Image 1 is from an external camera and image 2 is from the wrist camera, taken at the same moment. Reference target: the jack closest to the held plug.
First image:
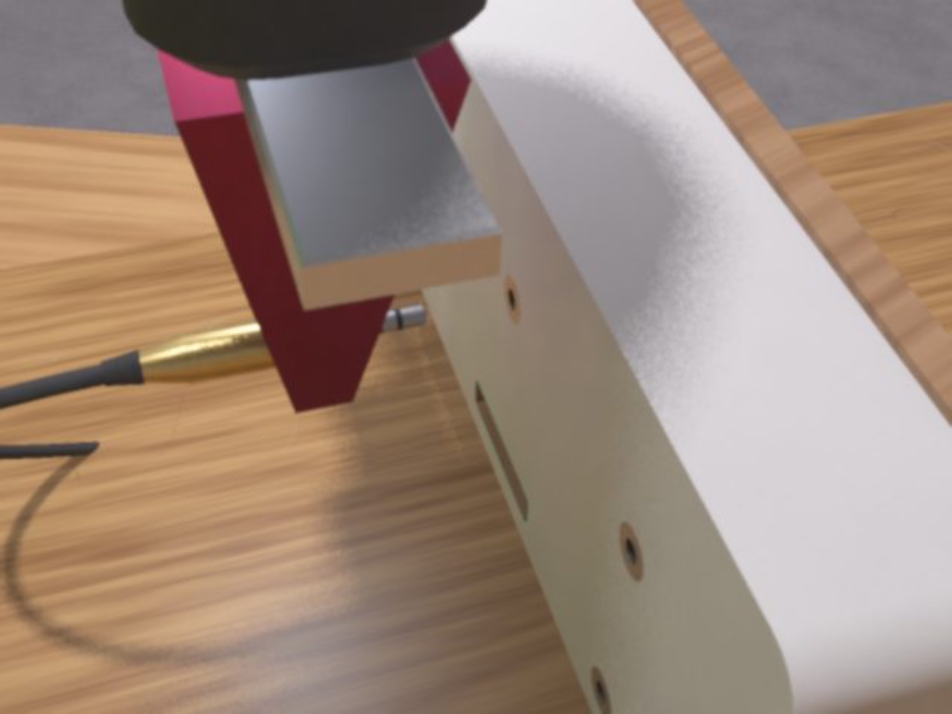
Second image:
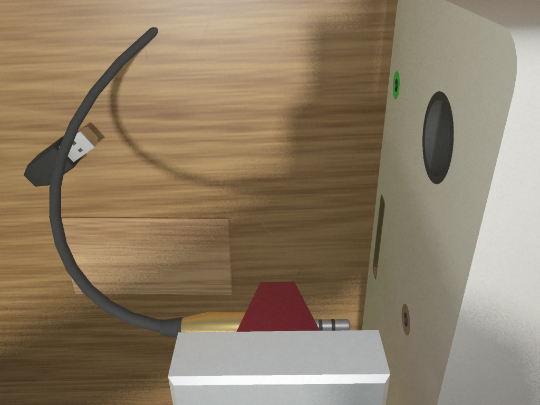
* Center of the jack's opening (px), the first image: (512, 299)
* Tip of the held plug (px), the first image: (425, 314)
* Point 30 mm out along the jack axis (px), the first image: (339, 331)
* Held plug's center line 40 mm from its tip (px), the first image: (182, 359)
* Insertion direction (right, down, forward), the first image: [0.96, -0.19, 0.23]
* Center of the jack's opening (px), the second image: (405, 319)
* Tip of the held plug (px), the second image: (349, 325)
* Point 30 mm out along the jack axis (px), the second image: (297, 320)
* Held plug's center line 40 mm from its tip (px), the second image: (205, 327)
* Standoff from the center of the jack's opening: 16 mm
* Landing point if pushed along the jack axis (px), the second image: (406, 324)
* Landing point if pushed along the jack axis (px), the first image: (514, 298)

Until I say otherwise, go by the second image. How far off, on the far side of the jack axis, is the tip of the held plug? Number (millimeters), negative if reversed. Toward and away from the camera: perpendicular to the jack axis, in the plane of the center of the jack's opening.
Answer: 0

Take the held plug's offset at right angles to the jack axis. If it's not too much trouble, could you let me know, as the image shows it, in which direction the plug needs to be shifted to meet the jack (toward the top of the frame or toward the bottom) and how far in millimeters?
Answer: Toward the top of the frame, 1 mm

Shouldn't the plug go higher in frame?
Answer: Yes
